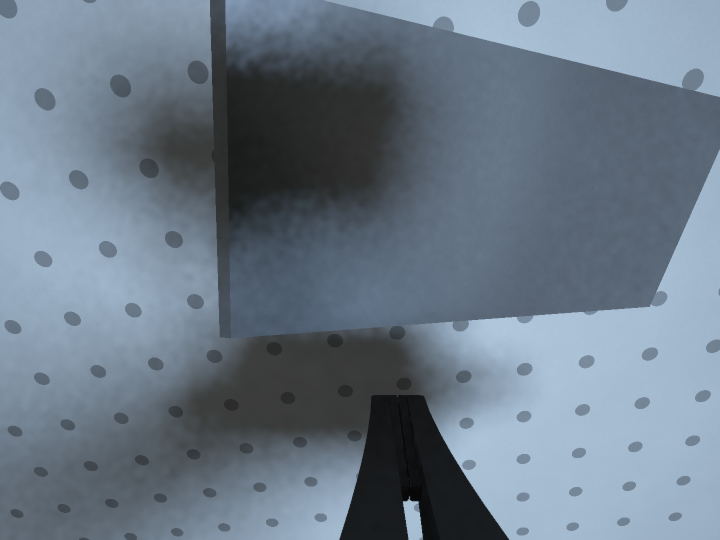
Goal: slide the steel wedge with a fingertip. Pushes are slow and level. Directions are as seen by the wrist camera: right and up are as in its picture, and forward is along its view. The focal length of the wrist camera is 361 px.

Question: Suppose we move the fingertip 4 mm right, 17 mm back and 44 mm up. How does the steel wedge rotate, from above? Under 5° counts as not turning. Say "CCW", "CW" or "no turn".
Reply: no turn
